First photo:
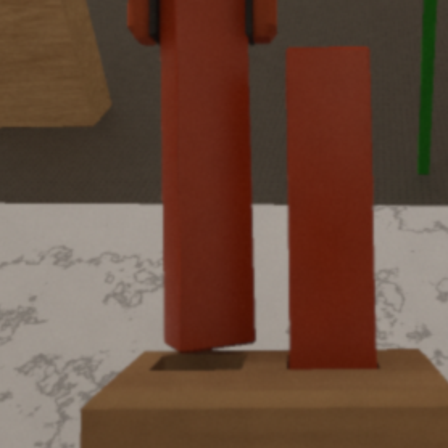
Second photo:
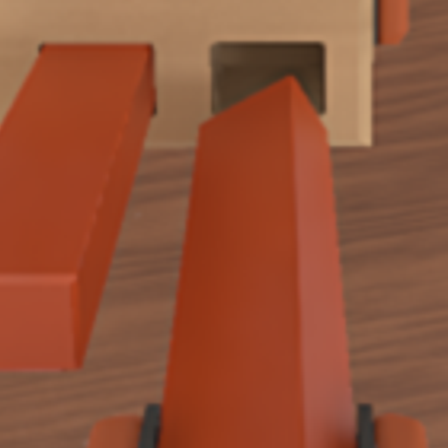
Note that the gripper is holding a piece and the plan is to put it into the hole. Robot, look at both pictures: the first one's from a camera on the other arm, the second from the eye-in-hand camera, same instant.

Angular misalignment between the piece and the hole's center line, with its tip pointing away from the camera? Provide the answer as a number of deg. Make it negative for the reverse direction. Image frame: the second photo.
-1
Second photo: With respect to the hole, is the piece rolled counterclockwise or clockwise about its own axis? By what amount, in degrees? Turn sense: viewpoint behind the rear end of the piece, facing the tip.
Counterclockwise, 30 degrees
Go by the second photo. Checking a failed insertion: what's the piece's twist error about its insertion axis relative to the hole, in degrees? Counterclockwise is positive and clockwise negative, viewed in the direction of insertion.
30°
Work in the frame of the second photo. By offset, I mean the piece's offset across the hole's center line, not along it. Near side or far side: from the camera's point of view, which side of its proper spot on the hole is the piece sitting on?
Far side
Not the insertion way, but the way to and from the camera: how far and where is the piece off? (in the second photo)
6 mm too far from the camera
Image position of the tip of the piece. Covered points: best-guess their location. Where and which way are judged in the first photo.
[209, 344]
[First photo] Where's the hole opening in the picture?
[200, 362]
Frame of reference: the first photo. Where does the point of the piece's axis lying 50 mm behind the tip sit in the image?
[204, 74]
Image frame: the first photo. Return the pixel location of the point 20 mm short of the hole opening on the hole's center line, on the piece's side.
[200, 244]
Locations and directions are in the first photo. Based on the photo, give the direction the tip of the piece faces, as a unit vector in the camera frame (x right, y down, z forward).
[0.03, 0.99, -0.10]
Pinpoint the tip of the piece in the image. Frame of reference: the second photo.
[263, 127]
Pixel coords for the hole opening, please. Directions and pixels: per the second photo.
[268, 79]
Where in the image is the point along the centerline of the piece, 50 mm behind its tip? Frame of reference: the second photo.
[258, 380]
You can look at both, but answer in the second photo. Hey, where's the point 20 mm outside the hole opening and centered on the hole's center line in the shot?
[263, 150]
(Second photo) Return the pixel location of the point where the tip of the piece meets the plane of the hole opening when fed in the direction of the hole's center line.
[263, 121]
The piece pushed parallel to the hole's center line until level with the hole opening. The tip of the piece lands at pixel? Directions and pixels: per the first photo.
[209, 353]
